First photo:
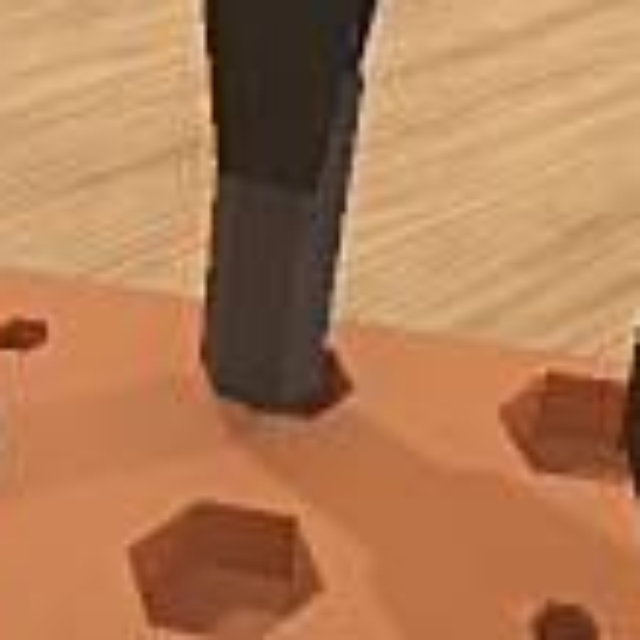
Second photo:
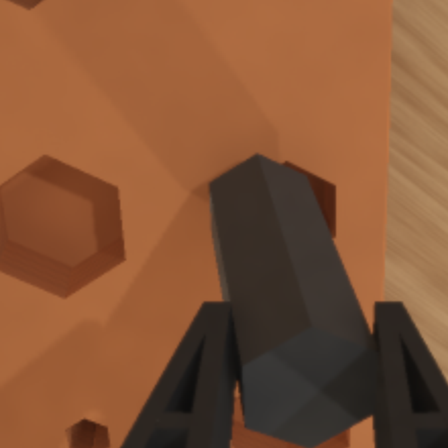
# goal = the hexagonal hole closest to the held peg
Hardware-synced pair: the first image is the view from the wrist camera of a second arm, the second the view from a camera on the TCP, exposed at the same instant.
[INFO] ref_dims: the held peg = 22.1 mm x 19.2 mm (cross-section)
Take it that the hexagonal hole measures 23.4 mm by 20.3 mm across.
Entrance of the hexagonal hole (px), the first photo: (293, 379)
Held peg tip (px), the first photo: (259, 371)
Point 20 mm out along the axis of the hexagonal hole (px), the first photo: (295, 290)
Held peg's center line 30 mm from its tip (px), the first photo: (275, 226)
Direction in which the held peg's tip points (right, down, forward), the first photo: [-0.11, 0.82, 0.56]
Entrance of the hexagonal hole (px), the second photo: (287, 214)
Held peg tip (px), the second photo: (258, 204)
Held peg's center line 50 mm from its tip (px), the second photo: (300, 352)
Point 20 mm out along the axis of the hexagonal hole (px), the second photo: (298, 255)
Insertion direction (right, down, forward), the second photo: [-0.12, -0.48, 0.87]
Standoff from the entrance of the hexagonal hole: 5.8 mm
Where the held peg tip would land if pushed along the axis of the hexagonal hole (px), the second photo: (256, 193)
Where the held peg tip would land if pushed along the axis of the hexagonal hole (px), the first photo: (259, 396)

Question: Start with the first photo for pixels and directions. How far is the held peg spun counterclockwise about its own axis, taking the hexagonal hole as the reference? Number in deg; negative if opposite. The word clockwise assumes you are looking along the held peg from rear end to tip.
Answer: 0

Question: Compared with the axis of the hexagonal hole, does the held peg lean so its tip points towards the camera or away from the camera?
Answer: Towards

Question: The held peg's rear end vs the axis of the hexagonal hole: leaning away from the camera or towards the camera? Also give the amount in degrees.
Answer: Away, 2 degrees

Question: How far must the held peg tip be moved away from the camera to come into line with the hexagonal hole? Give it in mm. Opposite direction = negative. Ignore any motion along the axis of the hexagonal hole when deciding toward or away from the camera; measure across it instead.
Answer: 5.0

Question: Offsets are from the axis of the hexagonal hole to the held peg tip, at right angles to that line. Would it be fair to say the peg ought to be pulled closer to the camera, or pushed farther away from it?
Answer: pushed

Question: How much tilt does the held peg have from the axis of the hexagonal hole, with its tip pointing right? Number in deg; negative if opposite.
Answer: -5

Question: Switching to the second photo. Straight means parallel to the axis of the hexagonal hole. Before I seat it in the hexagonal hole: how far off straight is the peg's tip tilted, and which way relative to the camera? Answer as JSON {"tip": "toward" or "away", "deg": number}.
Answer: {"tip": "toward", "deg": 5}
